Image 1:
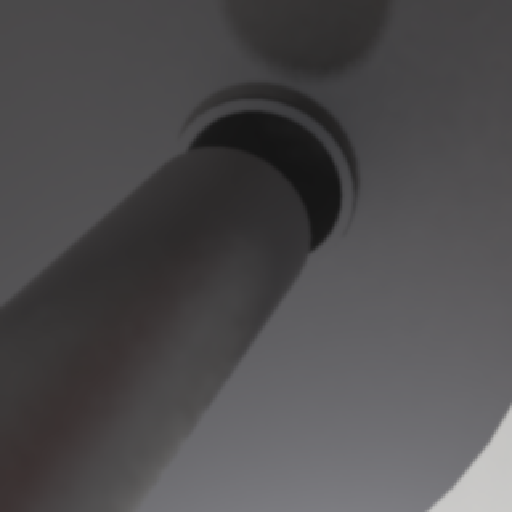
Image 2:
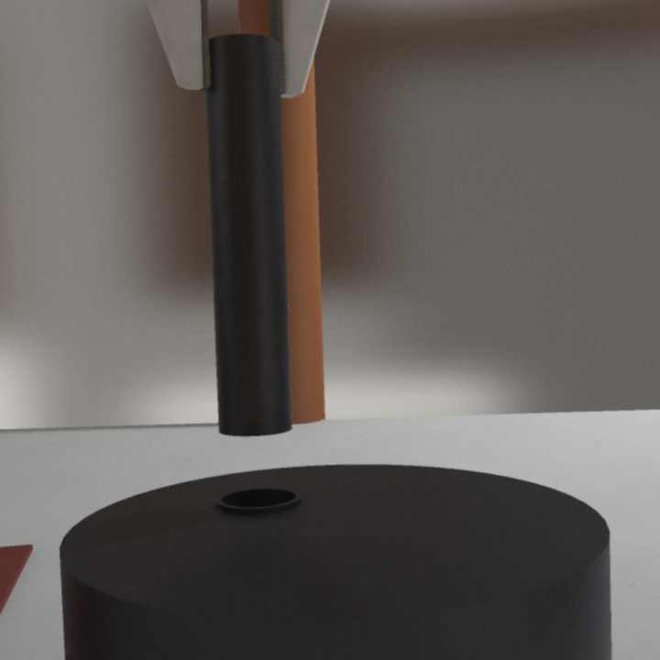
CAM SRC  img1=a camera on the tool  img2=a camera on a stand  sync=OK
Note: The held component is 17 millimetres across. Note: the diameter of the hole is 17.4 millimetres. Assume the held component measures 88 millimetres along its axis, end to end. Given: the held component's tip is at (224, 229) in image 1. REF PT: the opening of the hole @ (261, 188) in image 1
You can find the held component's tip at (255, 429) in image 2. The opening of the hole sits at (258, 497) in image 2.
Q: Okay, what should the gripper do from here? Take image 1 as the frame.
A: It's lined up and straight, so slide it straight in.
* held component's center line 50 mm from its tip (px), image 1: (49, 426)
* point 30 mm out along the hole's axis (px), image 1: (186, 275)
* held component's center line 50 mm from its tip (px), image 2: (247, 213)
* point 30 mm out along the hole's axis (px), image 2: (253, 369)
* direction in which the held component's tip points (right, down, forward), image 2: [0.03, 1.00, 0.06]
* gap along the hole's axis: 15.9 mm
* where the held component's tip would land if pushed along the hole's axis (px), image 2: (258, 497)
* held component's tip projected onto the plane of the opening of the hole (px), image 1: (261, 187)
